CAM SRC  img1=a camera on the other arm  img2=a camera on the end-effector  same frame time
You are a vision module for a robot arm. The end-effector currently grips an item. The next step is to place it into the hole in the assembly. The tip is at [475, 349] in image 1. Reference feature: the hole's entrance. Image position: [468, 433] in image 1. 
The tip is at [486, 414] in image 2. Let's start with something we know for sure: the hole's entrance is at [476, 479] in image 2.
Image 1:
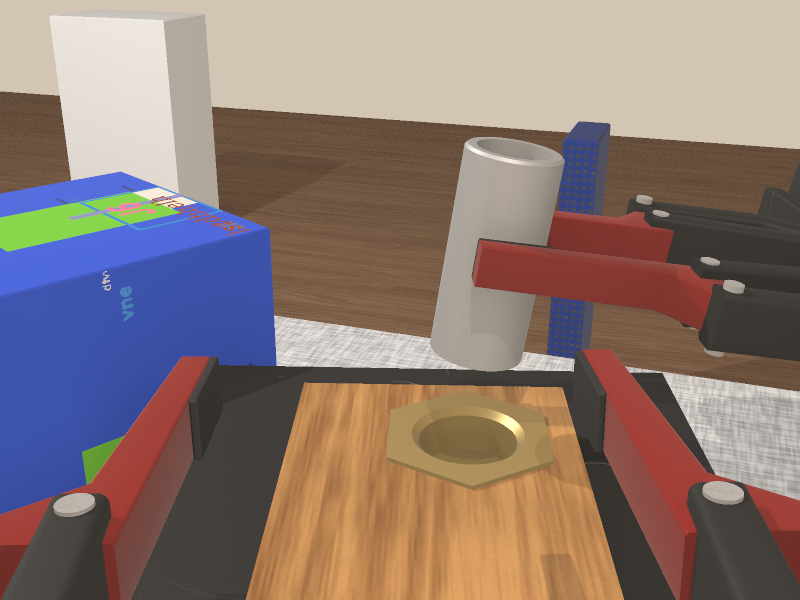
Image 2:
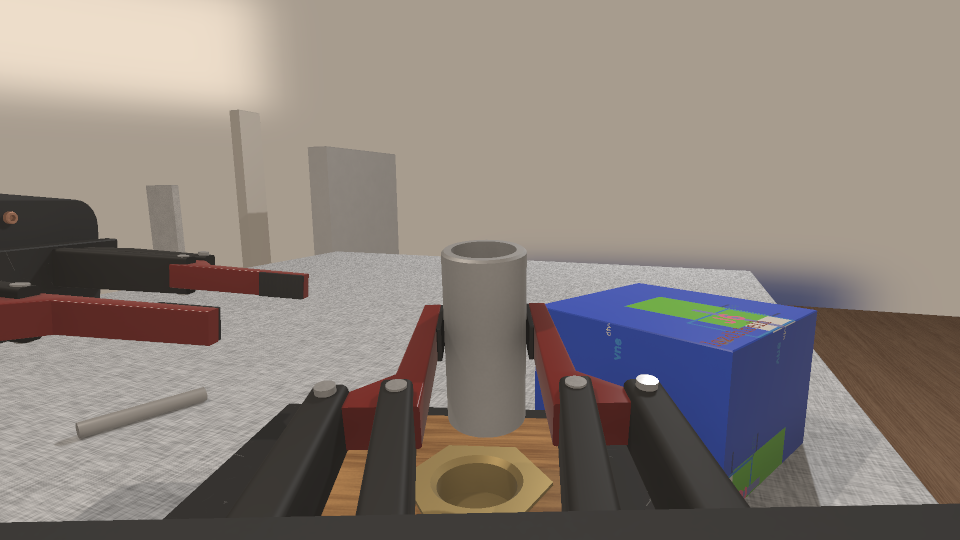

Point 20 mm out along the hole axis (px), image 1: [470, 368]
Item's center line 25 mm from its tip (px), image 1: [492, 263]
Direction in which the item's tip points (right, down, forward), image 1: [-0.14, 0.91, 0.38]
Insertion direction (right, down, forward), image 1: [-0.01, 0.92, 0.38]
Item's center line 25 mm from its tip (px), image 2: [485, 344]
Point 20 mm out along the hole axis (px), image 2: [476, 423]
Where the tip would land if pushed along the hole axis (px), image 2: [487, 482]
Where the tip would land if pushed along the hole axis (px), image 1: [472, 427]
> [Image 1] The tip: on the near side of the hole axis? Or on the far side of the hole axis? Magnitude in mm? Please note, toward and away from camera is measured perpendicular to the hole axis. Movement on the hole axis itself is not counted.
3.6 mm to the far side
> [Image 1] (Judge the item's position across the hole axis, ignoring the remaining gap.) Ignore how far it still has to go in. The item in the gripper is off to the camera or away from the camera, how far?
Away from the camera, 3.6 mm.
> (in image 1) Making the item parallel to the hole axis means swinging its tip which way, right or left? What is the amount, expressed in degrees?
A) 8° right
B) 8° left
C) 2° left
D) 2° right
A
